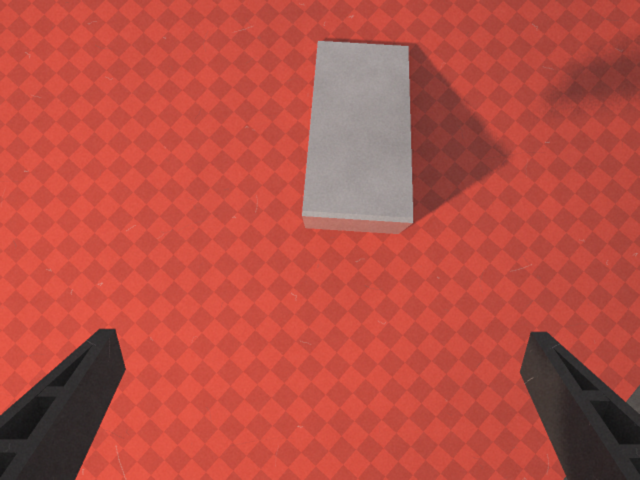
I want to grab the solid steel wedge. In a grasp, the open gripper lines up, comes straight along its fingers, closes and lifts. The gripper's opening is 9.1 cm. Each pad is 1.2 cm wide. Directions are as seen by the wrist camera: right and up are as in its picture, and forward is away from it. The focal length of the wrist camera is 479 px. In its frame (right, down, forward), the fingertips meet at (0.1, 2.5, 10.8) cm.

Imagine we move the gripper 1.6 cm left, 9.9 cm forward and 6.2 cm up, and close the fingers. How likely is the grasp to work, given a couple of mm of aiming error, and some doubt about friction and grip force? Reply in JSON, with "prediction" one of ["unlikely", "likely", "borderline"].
{"prediction": "unlikely"}

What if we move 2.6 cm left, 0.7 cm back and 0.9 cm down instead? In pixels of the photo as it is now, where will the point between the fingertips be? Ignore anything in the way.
(199, 401)

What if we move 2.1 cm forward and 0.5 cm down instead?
(323, 351)
